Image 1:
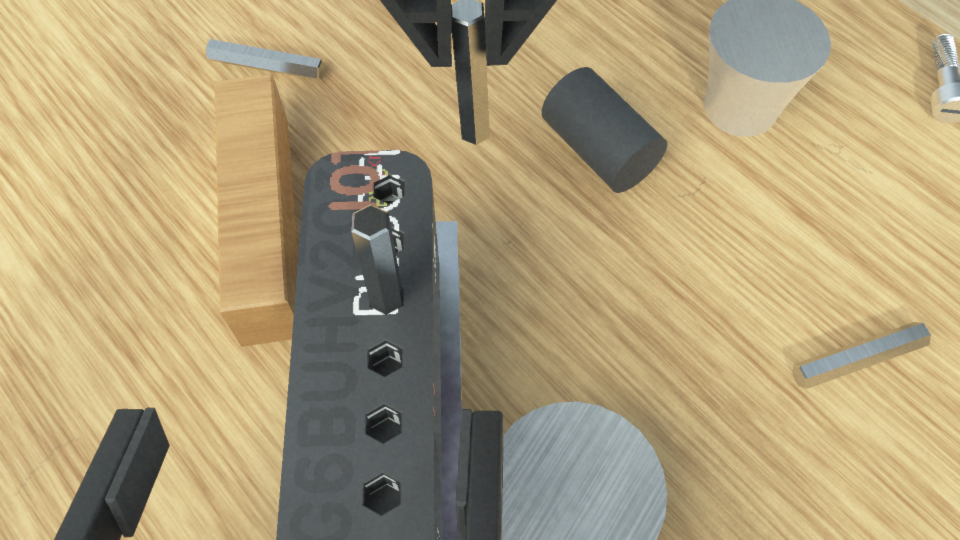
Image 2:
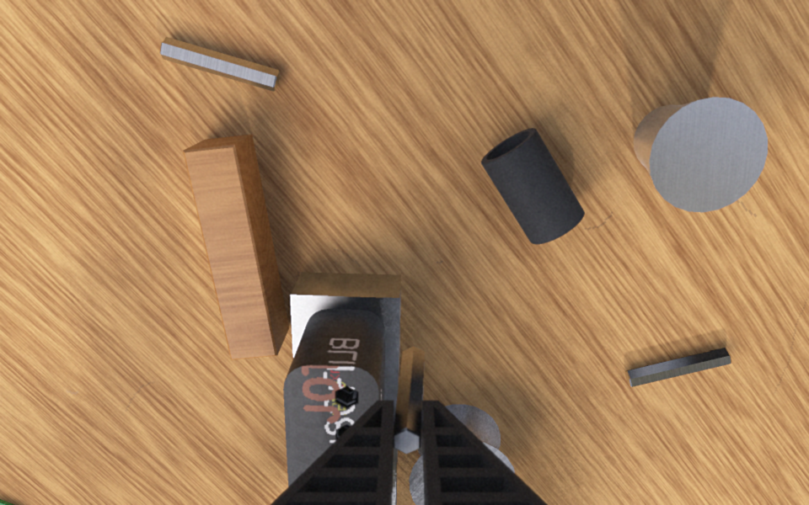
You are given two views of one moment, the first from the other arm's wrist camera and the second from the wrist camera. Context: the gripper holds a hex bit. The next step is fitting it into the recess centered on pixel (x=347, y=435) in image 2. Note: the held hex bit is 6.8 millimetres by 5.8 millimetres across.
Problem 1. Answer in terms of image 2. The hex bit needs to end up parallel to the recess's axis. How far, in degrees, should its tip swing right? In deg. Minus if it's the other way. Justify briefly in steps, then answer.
Tip at (413, 356)
30 mm back along its center line: (407, 426)
If it were straight, that would be at (413, 424)
The difference has a component of 4.9 px left
At about 4.61 px/mm, that's 4.9 / 4.61 = 1.1 mm
Its tail end leans asin(1.1 / 30) = 2° that way, so its tip points right
So: -2
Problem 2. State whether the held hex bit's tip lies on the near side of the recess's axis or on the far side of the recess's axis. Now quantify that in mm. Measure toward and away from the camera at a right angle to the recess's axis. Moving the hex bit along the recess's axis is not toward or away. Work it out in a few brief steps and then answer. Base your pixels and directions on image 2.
Image 2: tip at (413, 356), recess at (347, 435)
Image 1: tip at (475, 133), recess at (387, 241)
Let g be the gap along the axis, d the offset away from image 2's camera, and s the offset to the right in image 2
s ≈ 15.6 mm
In image 2 it looks -22.2 mm out along the axis: 0.59 g + 0.8 d - 0.06 s = -22.2
In image 1 it looks 18.8 mm out along the axis: 0.51 g - 0.83 d - 0.22 s = 18.8
Solving: g = 0.2 mm, d = -26.7 mm
So: 26.7 mm to the near side
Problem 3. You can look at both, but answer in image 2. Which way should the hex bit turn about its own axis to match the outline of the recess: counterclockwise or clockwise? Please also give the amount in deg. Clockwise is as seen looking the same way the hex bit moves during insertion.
1° clockwise
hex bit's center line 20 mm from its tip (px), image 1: (471, 69)
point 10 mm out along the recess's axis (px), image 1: (382, 213)
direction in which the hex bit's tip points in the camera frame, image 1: [0.03, 0.46, 0.89]
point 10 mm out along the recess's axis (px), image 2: (343, 458)
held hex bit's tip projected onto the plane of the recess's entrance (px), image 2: (413, 356)
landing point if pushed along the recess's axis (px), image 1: (475, 133)
